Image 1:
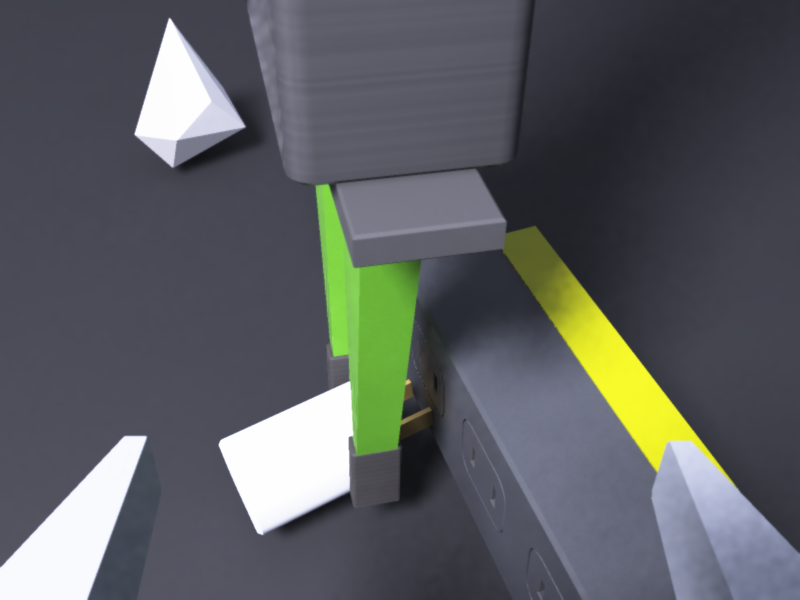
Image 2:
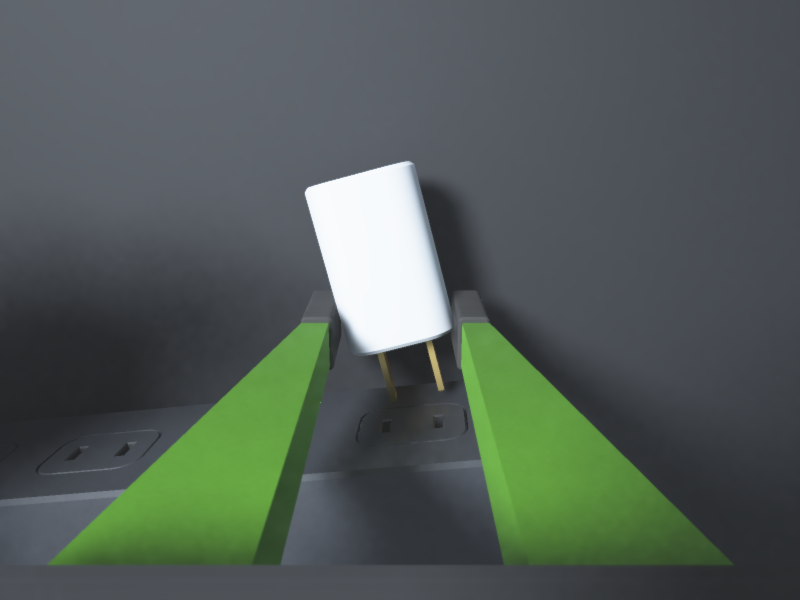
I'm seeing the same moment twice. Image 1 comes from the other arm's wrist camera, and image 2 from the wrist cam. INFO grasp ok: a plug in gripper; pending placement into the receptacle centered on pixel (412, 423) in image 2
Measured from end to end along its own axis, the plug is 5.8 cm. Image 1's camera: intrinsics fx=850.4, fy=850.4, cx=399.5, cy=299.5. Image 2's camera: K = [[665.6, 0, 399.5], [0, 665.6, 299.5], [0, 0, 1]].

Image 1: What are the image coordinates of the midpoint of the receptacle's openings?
(427, 367)
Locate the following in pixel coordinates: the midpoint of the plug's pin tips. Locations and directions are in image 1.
(422, 401)
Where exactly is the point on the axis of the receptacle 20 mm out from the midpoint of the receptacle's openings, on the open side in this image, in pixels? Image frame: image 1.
(359, 386)
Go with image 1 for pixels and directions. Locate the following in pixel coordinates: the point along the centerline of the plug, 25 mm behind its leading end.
(346, 437)
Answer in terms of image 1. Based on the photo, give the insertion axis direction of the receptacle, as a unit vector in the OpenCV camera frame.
[0.94, -0.25, 0.22]
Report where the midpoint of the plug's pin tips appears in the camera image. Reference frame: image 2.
(417, 393)
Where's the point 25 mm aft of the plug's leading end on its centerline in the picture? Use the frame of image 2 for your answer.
(393, 302)
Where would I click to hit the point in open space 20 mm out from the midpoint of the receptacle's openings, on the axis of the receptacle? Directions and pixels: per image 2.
(402, 344)
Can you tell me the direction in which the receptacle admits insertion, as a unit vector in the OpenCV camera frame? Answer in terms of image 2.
[0.12, 0.96, 0.24]
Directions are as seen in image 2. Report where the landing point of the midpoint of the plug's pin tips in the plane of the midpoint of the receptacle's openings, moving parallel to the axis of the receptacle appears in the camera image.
(418, 398)
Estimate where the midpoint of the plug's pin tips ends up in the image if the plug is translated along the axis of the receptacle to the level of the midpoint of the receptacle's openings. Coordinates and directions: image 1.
(426, 399)
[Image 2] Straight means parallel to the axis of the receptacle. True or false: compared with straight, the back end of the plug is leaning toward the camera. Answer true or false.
false
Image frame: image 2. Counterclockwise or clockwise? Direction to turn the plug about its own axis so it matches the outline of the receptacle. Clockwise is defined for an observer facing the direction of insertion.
Clockwise
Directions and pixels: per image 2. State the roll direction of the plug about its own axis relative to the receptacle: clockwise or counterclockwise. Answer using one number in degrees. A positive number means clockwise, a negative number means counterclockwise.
-3
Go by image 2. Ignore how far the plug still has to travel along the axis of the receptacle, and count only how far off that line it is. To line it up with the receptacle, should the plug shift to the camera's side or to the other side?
the camera's side
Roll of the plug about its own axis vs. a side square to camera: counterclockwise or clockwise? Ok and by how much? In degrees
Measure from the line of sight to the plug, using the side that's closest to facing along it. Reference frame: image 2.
4° clockwise
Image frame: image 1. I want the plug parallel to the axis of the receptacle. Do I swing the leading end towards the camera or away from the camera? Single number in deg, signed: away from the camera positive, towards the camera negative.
-2
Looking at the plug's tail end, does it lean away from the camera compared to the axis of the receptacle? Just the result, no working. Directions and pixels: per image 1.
No
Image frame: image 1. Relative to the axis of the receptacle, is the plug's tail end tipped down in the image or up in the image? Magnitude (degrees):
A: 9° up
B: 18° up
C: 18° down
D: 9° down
D
